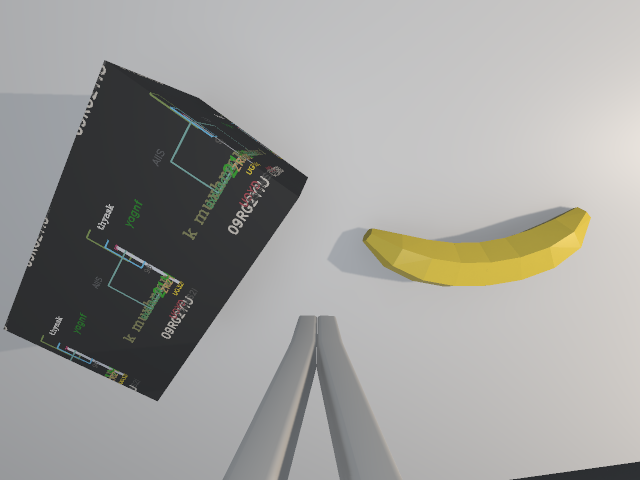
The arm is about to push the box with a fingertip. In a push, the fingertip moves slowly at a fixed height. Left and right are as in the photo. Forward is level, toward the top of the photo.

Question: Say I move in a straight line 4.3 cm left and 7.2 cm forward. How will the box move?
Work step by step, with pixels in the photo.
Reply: The push goes from (317, 330) to (201, 171).
In the photo, it goes mostly up.
The center of mass is at (179, 241). Projected to the push's height, it's at (155, 257).
The push's line passes right of the center of mass.
Pushing up, right of the center of mass, turns it counterclockwise.
Answer: It slides, and turns counterclockwise by about 35° (seen from above).

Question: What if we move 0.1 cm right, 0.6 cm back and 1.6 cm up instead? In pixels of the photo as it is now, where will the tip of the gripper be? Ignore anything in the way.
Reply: (318, 366)

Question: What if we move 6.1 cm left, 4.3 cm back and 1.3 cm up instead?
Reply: (190, 422)

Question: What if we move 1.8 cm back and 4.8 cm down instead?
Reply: (318, 305)

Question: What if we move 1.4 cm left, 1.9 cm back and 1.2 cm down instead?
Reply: (291, 344)

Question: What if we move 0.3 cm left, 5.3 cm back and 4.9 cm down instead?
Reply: (315, 346)

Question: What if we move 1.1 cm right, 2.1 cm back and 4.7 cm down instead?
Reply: (335, 310)

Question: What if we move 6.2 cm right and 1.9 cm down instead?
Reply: (433, 307)
